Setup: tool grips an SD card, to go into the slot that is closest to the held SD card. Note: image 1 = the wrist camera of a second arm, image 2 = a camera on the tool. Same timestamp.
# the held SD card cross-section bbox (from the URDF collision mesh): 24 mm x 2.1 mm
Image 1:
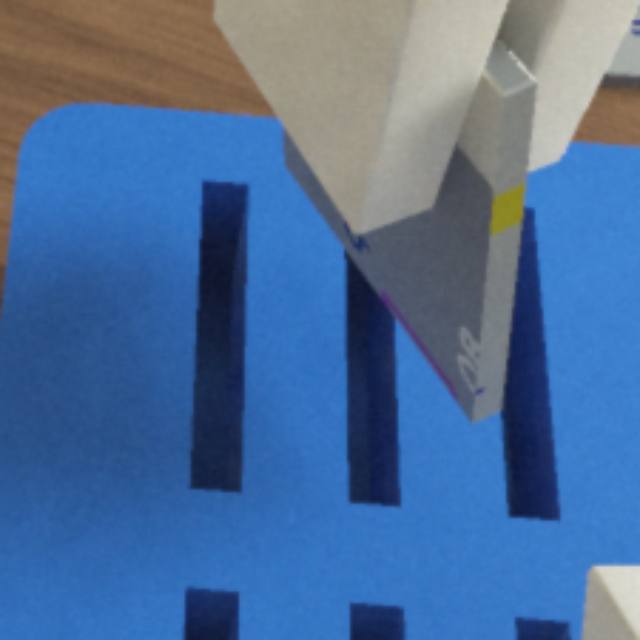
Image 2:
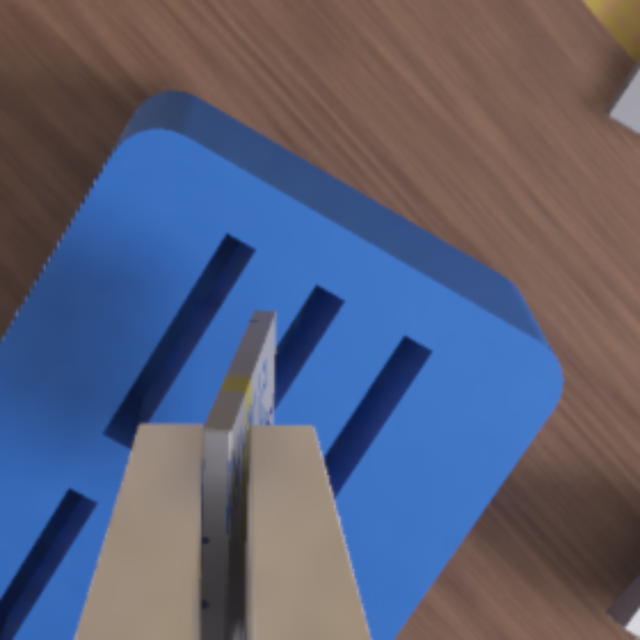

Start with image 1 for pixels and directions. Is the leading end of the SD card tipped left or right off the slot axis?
Right
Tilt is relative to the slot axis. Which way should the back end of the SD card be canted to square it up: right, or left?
It should be canted right.
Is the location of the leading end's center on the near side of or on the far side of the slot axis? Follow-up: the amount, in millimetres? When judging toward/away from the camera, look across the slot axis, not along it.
0 mm
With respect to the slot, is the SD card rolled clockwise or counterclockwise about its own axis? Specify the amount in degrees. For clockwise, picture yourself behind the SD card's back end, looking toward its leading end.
Counterclockwise, 30 degrees
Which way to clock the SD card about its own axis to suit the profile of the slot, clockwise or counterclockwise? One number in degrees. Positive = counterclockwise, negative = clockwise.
-30
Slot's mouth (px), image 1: (370, 340)
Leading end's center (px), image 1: (386, 282)
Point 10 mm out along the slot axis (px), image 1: (393, 260)
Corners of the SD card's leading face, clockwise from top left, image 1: (284, 166), (310, 154), (500, 412), (472, 426)
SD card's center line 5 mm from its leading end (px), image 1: (387, 237)
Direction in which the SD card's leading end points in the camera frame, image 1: [0.11, 0.66, 0.74]
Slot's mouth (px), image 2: (266, 393)
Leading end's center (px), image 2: (261, 431)
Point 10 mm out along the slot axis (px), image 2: (265, 437)
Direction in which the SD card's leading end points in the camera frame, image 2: [0.11, -0.11, 0.99]
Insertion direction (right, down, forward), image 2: [0.01, -0.21, 0.98]
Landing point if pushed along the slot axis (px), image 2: (262, 395)
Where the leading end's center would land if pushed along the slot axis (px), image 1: (368, 346)
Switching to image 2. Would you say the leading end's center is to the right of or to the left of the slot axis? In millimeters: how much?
0 mm
